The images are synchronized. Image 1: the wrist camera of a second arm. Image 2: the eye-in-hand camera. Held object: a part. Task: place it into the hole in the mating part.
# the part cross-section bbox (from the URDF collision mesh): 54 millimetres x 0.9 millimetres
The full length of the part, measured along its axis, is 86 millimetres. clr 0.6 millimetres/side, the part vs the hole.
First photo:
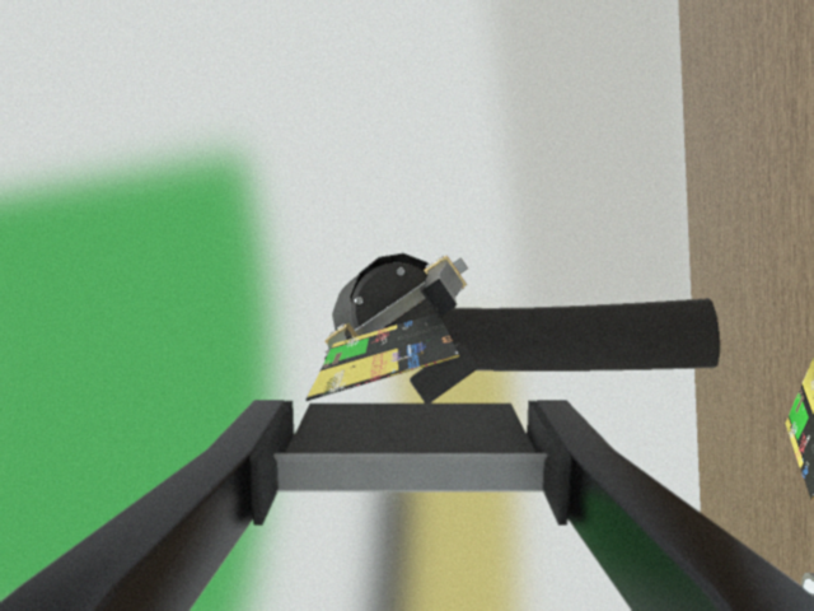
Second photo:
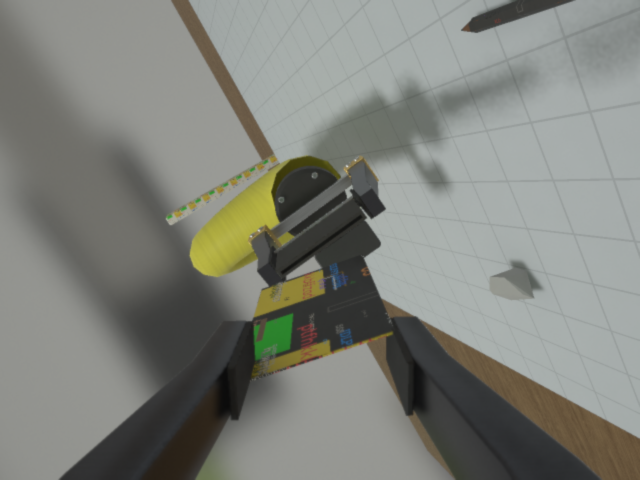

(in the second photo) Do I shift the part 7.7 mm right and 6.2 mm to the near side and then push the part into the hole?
Not yet. Swing the part's back end 2 degrees right, pivoting on its tip. Roll it 16 degrees counterclockwise, as seen from its back end. Then make that move, and push it straight in.
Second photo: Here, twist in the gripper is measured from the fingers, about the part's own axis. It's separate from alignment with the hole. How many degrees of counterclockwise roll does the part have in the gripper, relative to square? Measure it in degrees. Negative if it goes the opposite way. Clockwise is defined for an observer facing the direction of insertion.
18
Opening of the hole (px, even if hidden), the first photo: (410, 411)
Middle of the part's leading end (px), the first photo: (382, 378)
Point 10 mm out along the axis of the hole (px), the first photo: (410, 399)
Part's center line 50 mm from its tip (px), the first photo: (384, 345)
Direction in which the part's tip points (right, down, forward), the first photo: [0.03, 0.14, -0.99]
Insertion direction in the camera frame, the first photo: [0.00, 0.18, -0.98]
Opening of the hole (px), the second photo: (321, 244)
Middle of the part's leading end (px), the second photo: (312, 272)
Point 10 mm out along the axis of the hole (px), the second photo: (322, 250)
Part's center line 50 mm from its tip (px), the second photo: (312, 312)
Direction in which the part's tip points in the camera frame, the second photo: [-0.03, -0.24, 0.97]
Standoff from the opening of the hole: 23.9 mm
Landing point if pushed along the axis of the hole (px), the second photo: (309, 258)
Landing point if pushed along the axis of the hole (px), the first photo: (377, 404)
